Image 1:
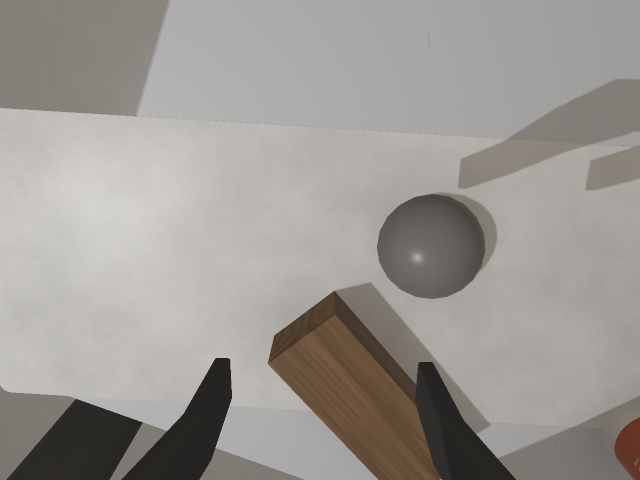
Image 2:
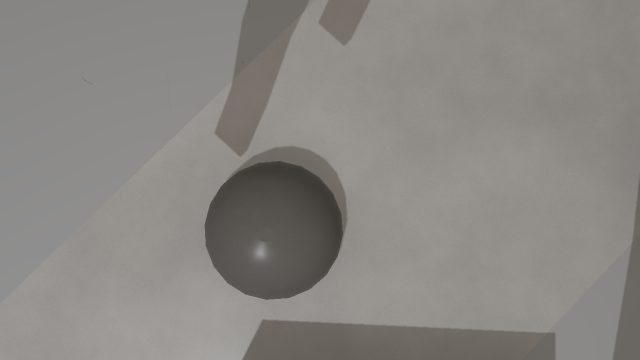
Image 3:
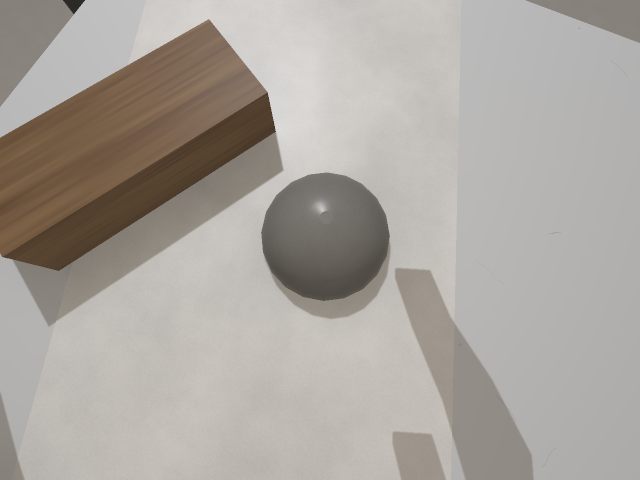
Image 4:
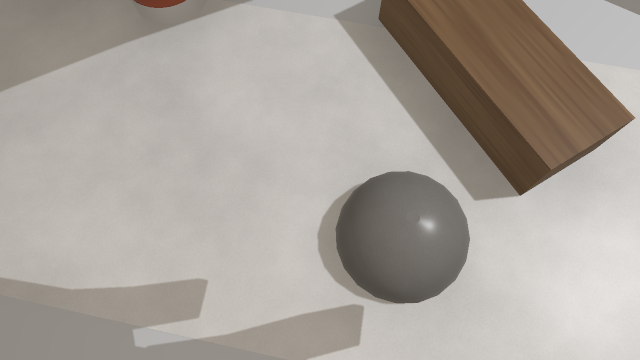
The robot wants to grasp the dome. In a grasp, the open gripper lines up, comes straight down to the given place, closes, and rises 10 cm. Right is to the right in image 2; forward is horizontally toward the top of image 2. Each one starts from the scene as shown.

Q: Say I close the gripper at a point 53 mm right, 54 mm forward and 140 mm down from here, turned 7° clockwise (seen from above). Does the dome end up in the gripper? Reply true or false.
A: false

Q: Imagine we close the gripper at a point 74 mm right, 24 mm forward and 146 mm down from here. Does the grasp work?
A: No.

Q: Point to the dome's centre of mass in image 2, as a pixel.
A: [271, 230]

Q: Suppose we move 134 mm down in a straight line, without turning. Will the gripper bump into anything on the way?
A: No.
